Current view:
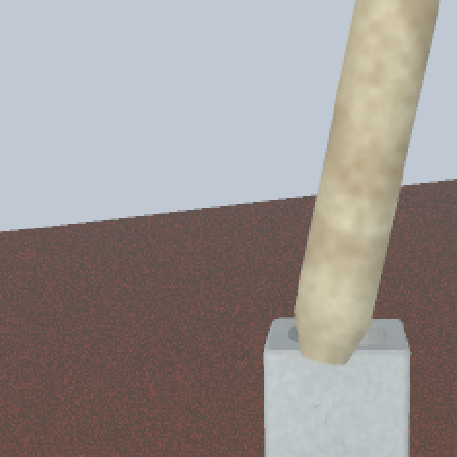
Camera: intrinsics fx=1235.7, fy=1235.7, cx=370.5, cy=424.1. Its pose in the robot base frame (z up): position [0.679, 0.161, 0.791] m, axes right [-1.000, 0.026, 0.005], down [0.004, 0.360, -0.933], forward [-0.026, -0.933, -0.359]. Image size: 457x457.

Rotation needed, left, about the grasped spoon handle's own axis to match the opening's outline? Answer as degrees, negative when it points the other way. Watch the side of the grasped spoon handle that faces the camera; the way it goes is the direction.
0.0

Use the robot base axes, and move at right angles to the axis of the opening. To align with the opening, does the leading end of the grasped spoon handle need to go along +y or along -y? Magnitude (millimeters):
14.5 mm -y

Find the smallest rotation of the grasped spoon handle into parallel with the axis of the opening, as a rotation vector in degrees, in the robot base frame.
[-1, 12, 1]

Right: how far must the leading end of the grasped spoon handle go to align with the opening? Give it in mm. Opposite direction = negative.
1.4

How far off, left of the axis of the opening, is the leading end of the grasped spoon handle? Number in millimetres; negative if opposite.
1.4

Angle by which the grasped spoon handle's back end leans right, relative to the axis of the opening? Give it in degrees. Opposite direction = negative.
11.6

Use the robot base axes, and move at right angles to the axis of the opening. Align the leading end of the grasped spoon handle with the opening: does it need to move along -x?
yes

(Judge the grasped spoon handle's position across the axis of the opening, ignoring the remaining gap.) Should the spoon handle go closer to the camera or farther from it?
Farther
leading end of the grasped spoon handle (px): (324, 356)
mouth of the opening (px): (337, 333)
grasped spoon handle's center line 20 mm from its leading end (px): (366, 148)
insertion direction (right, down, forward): [-0.01, 0.96, 0.26]
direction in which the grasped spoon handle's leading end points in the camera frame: [-0.21, 0.95, 0.24]

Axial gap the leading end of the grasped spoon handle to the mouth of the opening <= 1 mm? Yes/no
yes
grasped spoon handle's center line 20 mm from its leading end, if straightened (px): (323, 144)
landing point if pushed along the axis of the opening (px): (324, 362)
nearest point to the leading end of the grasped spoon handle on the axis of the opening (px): (337, 327)
